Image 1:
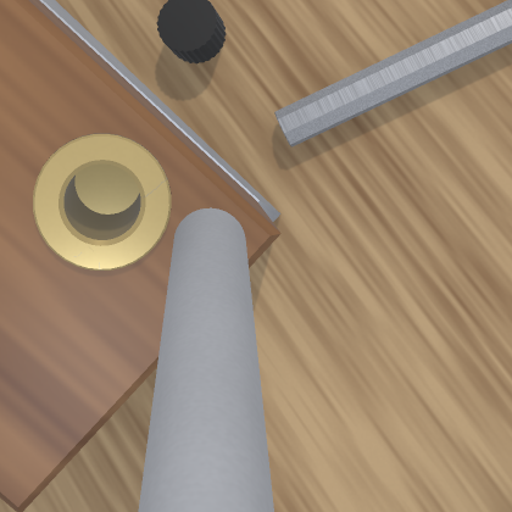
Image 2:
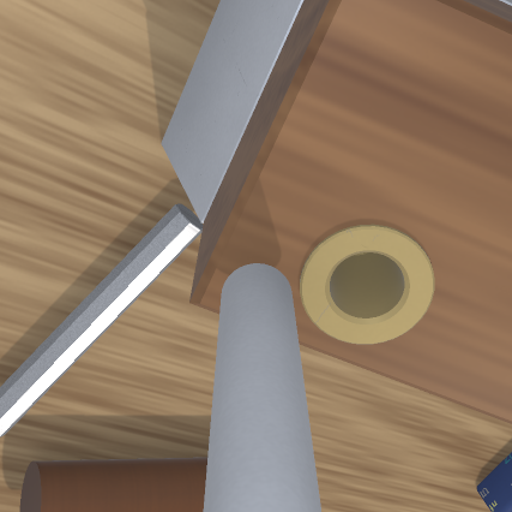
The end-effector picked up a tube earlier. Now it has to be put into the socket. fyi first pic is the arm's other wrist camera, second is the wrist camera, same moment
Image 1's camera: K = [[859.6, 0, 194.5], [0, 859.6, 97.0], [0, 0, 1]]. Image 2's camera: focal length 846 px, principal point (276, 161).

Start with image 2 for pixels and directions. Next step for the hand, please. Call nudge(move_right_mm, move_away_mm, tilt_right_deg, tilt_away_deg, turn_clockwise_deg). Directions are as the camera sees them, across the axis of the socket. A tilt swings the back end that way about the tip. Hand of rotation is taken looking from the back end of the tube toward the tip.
nudge(20.0, 1.8, -2, 9, 0)
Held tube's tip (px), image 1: (209, 242)
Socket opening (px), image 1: (102, 203)
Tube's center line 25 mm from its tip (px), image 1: (209, 302)
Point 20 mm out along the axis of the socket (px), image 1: (95, 225)
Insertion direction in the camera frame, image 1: [-0.06, -0.05, 1.00]
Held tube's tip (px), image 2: (256, 297)
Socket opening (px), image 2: (367, 288)
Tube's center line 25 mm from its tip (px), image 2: (258, 360)
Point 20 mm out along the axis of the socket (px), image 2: (380, 352)
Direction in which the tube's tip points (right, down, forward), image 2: [-0.03, -0.22, 0.97]
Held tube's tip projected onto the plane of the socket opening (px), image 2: (257, 288)
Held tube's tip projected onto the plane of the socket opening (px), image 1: (208, 238)

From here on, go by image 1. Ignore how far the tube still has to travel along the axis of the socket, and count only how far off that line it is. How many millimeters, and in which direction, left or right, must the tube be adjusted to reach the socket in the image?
19 mm, left

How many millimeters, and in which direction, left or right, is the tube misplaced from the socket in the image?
19 mm, right
